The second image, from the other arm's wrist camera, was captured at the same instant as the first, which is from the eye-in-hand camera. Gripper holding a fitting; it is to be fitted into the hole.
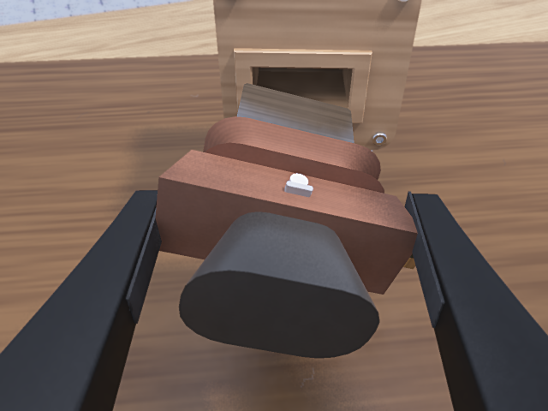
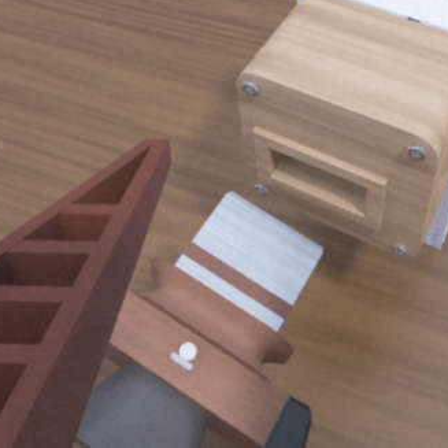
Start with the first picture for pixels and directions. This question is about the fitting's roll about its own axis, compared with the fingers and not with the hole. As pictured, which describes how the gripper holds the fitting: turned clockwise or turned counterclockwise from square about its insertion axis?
It's held turned clockwise from square.
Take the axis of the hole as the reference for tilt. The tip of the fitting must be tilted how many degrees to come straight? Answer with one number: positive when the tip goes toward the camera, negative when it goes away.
-2°
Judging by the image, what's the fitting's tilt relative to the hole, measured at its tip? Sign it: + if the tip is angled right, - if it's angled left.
2°
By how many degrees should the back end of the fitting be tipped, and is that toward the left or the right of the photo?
2°, toward the right.
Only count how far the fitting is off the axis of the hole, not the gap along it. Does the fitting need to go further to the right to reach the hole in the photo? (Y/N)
Y
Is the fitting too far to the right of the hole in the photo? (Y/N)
N
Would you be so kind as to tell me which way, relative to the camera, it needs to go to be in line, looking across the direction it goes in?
Away from the camera
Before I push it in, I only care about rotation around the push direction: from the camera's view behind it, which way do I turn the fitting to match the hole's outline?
Counterclockwise
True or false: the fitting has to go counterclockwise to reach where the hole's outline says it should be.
True.
